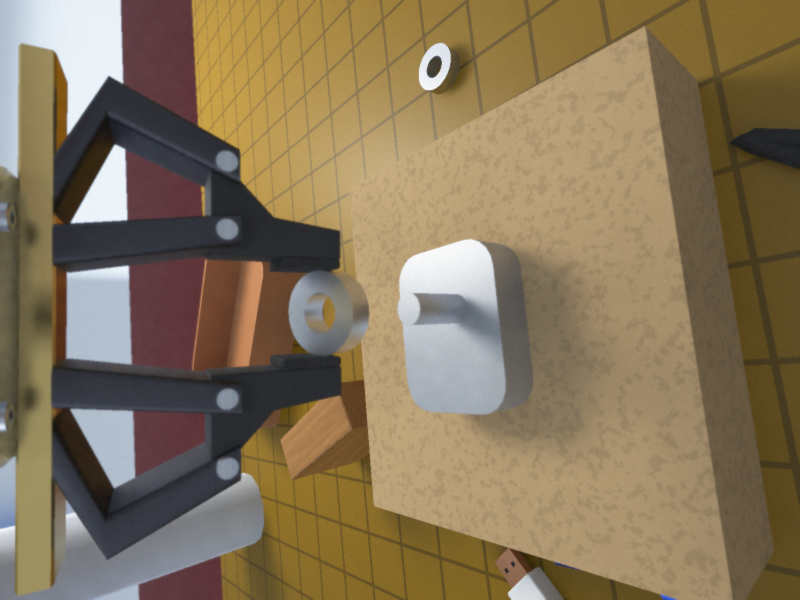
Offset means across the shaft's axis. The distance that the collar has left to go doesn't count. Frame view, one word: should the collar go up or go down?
up

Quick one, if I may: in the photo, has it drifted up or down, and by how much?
Down, 0.7 mm

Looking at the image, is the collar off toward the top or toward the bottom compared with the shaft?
It's off toward the bottom of the image.

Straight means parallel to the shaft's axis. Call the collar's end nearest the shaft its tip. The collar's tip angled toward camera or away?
away

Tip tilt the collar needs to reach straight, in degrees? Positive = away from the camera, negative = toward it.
-16°

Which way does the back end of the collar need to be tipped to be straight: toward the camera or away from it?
The back end needs to be tipped away from the camera.

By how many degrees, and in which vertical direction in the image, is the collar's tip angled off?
2° up

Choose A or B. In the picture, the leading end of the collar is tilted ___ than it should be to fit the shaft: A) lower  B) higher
B

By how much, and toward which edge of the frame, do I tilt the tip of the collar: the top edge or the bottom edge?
2° toward the bottom edge

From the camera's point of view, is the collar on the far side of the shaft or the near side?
The far side
